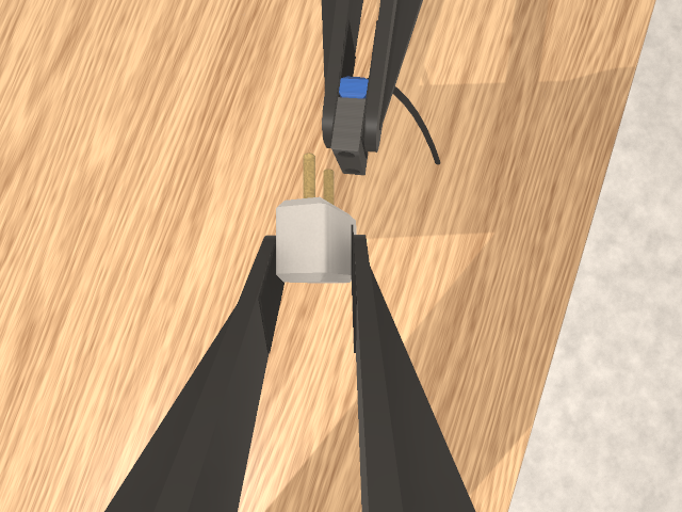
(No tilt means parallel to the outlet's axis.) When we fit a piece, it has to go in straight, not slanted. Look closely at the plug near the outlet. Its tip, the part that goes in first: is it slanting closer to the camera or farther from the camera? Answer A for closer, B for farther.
B
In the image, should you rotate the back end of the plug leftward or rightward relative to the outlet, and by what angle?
Leftward, 8°
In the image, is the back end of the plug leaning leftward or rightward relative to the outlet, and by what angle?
Rightward, 8°
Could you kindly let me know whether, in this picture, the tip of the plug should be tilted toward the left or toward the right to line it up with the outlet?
The tip should be tilted toward the right.
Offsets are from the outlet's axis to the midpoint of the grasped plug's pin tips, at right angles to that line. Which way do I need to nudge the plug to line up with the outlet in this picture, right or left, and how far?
Right, 11 mm
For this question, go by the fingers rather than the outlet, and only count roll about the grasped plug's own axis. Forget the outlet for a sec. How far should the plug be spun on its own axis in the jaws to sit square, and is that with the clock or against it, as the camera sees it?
19 degrees with the clock
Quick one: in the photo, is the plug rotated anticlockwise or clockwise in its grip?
It's rotated anticlockwise in its grip.
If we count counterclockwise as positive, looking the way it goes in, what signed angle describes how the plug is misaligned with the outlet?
11°
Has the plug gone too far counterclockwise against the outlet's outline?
Yes
